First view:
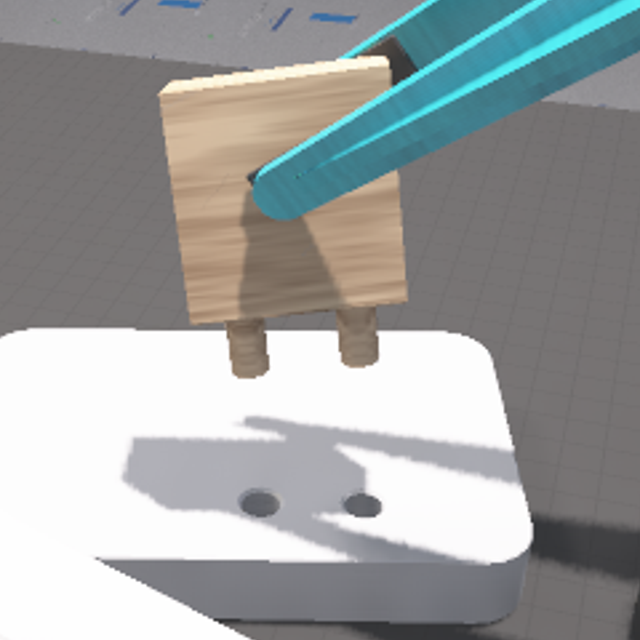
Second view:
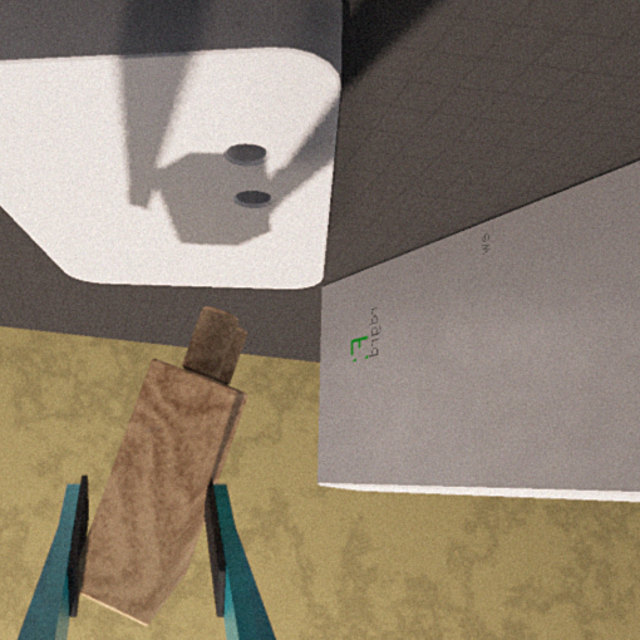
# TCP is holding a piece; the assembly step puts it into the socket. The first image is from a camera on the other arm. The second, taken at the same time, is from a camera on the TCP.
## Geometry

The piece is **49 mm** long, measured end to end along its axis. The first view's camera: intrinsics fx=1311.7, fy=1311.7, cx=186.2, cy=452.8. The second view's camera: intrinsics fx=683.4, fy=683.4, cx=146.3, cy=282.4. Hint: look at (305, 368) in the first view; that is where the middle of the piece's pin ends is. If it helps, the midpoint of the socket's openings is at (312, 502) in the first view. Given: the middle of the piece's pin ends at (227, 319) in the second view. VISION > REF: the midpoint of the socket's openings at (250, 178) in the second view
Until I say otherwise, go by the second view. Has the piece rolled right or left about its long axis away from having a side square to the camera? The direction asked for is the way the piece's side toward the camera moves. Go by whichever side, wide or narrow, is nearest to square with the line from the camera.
left

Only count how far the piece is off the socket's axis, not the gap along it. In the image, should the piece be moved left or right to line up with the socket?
Right

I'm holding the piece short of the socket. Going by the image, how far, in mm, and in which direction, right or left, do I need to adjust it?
2.6 mm, right

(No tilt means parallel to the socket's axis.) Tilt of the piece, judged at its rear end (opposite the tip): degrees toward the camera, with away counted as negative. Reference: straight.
-9°

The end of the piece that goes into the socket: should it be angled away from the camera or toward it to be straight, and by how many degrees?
Away from the camera, 9°

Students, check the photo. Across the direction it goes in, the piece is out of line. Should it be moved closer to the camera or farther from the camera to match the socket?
Closer

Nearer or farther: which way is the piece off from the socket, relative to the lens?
Farther

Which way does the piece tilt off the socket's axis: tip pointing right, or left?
right

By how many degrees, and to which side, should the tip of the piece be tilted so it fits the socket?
16° to the left

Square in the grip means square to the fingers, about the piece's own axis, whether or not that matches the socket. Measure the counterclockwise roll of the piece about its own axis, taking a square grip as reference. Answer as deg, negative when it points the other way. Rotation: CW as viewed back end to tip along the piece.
13

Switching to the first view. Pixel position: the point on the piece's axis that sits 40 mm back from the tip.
(280, 132)

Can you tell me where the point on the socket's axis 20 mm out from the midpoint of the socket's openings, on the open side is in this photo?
(316, 414)

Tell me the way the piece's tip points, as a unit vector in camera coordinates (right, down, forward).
[0.13, 0.92, 0.36]

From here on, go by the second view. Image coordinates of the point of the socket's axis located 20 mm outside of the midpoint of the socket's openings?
(244, 276)

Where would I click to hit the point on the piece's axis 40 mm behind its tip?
(152, 530)

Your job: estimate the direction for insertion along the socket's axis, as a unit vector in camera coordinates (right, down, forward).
[0.10, -0.95, 0.30]

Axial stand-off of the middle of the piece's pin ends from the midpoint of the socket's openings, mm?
27.7 mm

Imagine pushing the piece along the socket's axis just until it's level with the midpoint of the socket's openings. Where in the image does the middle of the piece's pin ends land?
(236, 183)

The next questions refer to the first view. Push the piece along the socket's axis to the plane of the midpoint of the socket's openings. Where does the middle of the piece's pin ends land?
(300, 492)

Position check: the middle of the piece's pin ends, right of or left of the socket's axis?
left

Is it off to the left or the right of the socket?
left
